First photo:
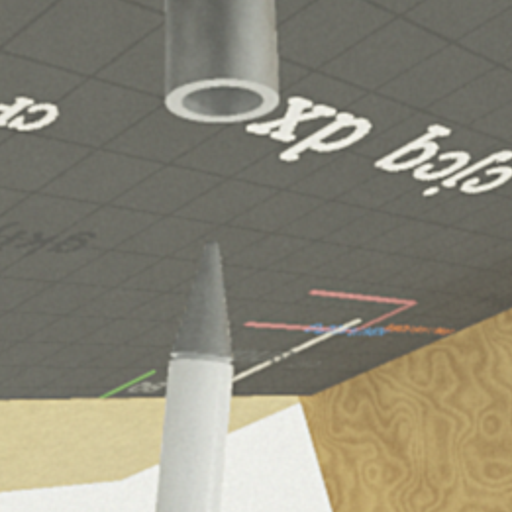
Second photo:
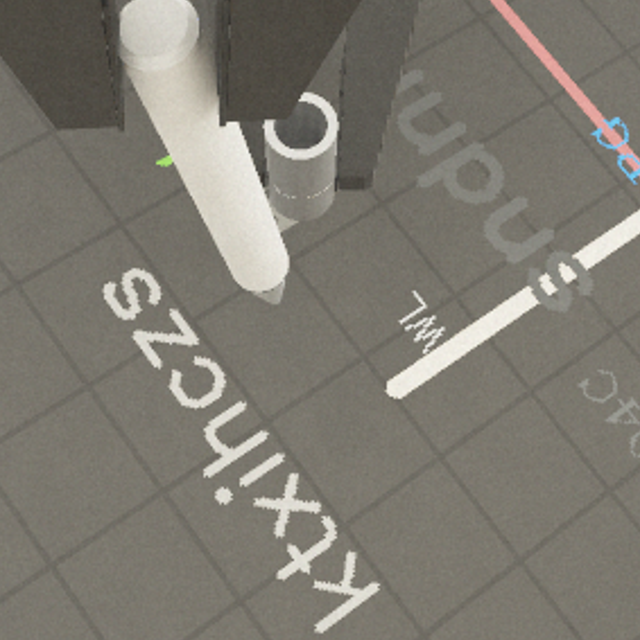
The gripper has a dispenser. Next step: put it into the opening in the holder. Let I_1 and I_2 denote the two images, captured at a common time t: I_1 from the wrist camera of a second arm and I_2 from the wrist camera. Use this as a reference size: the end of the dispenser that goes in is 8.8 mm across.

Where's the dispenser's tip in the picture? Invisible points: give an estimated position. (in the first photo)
(212, 242)

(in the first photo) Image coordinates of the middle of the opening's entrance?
(222, 101)

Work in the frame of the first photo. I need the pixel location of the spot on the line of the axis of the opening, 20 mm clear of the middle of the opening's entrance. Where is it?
(226, 267)

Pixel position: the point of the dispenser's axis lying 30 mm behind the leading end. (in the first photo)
(193, 452)

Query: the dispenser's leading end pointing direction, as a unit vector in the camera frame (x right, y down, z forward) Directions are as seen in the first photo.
[0.08, -0.95, 0.31]

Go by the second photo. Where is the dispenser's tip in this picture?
(275, 299)

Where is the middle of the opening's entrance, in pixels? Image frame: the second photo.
(300, 125)

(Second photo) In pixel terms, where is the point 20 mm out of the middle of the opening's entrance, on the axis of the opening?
(299, 71)

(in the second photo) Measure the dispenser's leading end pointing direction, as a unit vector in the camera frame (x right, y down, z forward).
[0.19, 0.27, 0.94]

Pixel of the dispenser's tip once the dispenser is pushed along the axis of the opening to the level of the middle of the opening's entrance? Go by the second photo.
(276, 313)

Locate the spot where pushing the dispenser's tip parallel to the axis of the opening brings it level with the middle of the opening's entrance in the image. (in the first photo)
(211, 192)

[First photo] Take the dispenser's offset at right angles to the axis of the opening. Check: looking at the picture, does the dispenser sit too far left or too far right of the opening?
Too far left

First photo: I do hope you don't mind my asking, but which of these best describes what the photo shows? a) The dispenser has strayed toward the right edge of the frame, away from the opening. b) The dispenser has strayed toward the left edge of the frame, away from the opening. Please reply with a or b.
b

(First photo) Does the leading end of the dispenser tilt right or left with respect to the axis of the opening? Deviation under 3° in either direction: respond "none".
Right

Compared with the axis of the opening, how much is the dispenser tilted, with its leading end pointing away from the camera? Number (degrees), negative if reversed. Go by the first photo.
-1

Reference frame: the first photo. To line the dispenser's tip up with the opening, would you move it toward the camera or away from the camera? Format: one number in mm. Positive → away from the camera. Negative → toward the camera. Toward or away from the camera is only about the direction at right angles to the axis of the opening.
-36.1

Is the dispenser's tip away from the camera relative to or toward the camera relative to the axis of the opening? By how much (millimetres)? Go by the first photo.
Away, 36.1 mm
